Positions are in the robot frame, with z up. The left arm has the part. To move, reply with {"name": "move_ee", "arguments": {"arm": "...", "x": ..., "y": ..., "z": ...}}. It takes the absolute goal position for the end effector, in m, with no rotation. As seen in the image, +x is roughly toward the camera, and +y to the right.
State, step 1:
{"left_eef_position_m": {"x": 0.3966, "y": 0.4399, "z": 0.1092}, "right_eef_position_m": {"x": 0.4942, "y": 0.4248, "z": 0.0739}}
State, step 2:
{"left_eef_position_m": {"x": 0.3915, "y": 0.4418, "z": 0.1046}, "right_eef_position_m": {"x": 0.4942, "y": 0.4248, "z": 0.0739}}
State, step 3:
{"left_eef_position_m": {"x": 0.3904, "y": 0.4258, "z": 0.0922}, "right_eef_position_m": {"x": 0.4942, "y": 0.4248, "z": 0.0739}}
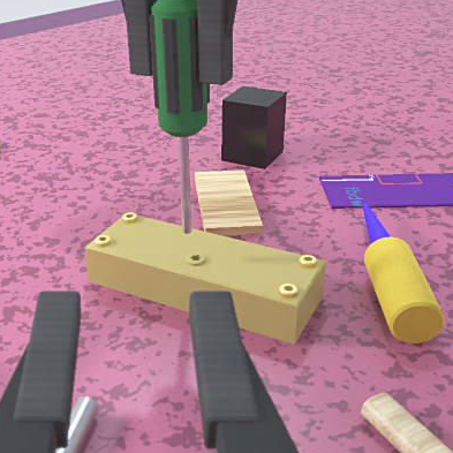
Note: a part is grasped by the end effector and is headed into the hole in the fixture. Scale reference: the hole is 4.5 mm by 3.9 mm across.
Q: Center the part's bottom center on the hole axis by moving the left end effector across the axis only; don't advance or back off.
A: {"name": "move_ee", "arguments": {"arm": "left", "x": 0.3901, "y": 0.4292, "z": 0.0922}}
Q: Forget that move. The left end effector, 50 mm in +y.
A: {"name": "move_ee", "arguments": {"arm": "left", "x": 0.3904, "y": 0.4758, "z": 0.0922}}
